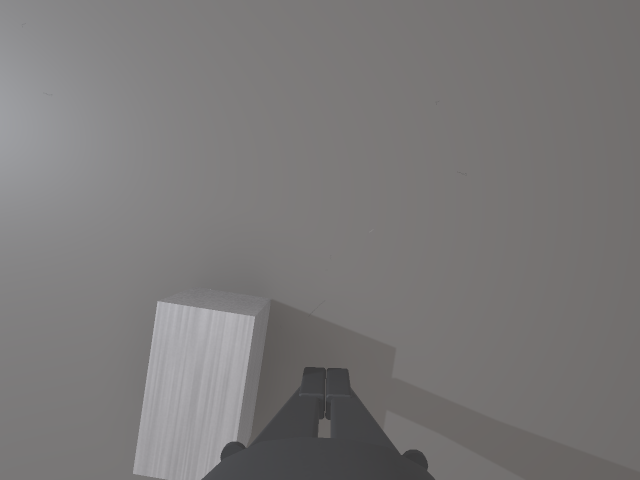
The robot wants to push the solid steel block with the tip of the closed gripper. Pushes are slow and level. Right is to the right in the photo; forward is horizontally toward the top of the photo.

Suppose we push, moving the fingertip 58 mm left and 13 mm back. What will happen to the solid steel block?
It slides, and turns clockwise by about 45° (seen from above).

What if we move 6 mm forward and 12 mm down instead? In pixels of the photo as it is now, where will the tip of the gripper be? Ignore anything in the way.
(326, 354)

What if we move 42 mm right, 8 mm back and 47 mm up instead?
(465, 464)
